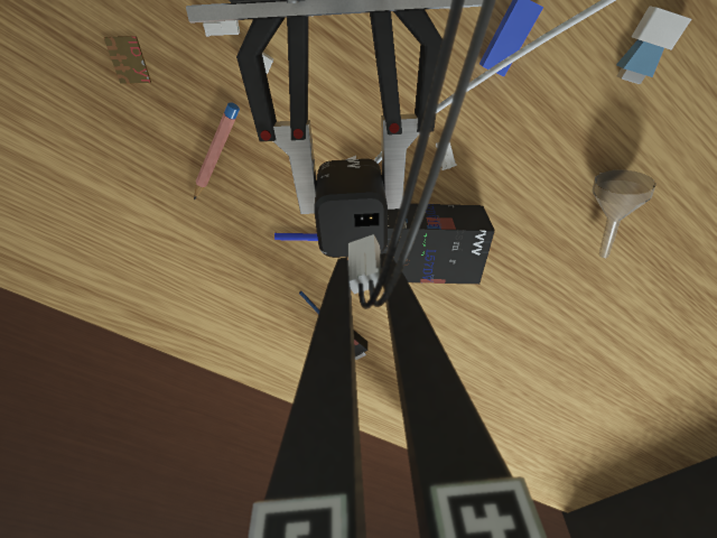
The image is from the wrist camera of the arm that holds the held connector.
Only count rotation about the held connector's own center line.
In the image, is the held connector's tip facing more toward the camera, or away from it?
away
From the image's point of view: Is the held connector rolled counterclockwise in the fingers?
yes
